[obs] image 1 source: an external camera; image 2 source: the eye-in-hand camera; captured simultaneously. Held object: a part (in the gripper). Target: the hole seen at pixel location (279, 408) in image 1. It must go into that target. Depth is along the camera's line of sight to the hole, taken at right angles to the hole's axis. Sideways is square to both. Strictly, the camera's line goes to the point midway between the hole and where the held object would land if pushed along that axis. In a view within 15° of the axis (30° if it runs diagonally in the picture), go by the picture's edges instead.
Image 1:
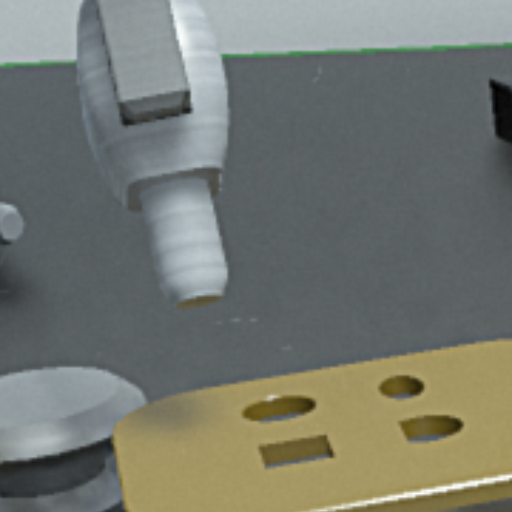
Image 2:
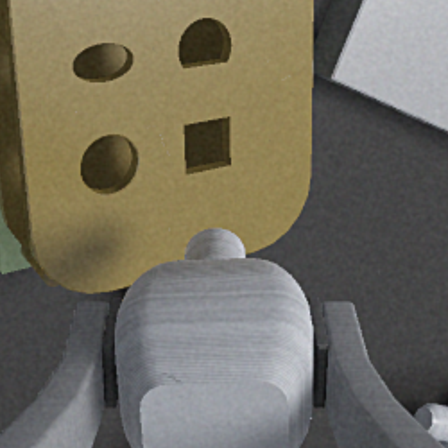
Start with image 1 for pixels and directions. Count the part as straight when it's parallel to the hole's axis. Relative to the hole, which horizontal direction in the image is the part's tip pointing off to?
Right
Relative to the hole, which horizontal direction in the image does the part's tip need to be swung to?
Left
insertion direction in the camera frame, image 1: [0.09, 0.95, 0.31]
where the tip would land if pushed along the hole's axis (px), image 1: x=220, y=439
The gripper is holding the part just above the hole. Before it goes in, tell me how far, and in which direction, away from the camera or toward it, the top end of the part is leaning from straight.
29.4 degrees, away from the camera
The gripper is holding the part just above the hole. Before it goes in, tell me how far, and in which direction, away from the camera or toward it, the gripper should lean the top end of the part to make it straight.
29.4 degrees, toward the camera
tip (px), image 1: x=198, y=301
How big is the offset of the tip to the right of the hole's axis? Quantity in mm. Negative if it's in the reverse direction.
-11
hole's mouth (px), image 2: x=110, y=165
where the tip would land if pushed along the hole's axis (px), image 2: x=159, y=205
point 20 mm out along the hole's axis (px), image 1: x=264, y=303
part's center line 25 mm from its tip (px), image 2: x=215, y=312
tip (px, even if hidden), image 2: x=215, y=246
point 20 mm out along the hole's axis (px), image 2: x=149, y=194
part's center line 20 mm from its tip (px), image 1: x=174, y=192
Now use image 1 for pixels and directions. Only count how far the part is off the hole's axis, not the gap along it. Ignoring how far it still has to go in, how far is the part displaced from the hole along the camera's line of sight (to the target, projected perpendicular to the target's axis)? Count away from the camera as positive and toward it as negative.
-12 mm
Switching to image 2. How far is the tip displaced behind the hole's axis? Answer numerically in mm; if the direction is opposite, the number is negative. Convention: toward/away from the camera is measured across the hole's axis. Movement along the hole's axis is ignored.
16
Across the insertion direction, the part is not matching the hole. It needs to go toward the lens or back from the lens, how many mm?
Toward the lens, 16 mm.
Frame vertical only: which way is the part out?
Toward the bottom
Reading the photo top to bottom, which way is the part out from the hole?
Toward the bottom
